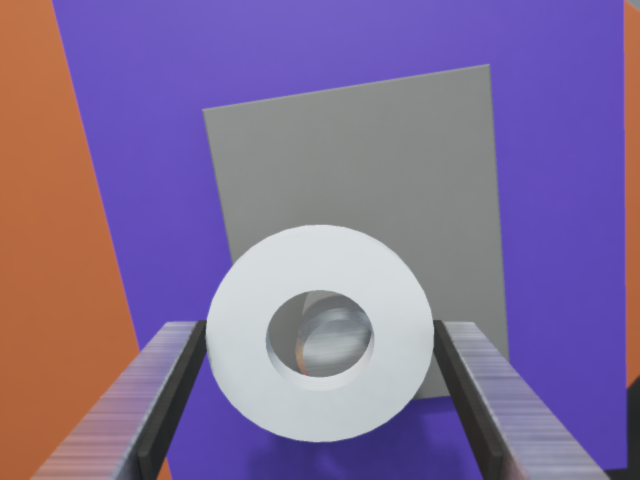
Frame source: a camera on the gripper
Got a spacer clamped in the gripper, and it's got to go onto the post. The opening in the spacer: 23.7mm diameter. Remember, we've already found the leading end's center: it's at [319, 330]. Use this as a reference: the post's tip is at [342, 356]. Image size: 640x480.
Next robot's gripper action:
Tilt the spacer's back end 3° to the left, pivoting on its leading end. Move the spacer 5.6 mm to the right and 8.3 mm away from the viewer. Then push it straight on.

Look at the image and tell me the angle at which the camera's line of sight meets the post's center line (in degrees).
27°

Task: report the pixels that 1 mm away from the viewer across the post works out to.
3.8

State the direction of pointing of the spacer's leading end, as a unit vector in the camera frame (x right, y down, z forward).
[-0.01, -0.23, 0.97]

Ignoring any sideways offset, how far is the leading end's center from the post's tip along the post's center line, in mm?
4.4 mm

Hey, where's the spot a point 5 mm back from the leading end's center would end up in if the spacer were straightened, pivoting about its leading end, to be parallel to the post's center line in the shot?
[318, 339]

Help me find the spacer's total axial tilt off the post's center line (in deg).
3°
